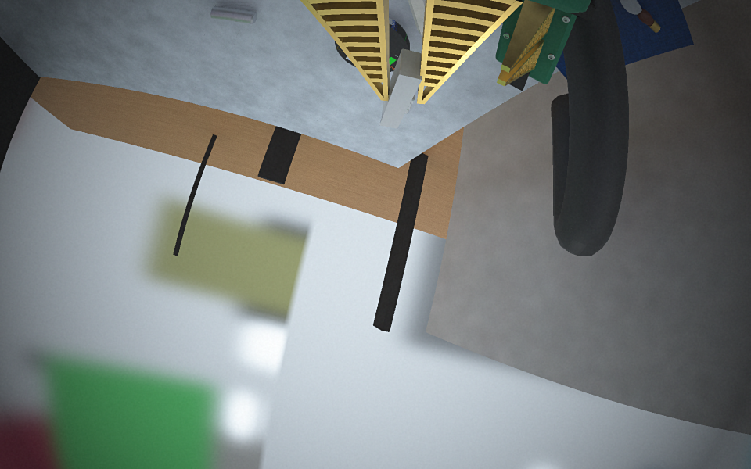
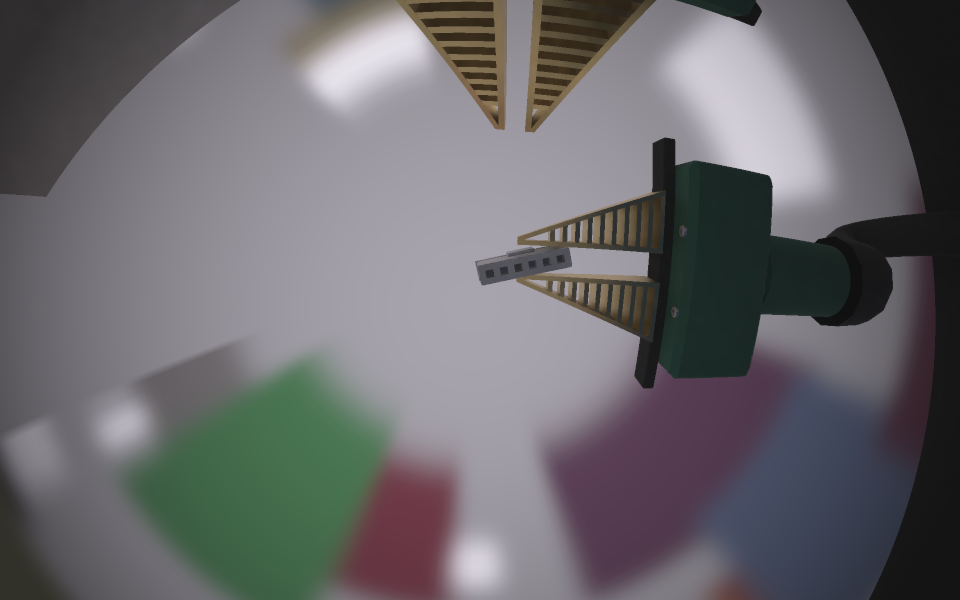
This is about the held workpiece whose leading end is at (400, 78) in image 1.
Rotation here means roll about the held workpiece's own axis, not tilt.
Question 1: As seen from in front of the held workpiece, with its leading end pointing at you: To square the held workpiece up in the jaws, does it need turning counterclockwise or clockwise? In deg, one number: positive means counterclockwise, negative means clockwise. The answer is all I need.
-13.2
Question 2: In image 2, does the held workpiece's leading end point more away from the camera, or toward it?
toward
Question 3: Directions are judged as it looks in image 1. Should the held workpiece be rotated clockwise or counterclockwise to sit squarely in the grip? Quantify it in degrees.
counterclockwise, 13.2°
